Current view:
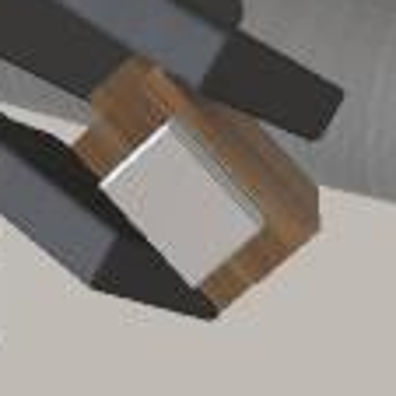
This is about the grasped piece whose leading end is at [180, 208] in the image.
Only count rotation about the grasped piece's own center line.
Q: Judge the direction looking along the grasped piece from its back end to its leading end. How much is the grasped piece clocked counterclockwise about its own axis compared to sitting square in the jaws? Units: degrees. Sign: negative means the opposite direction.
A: 19
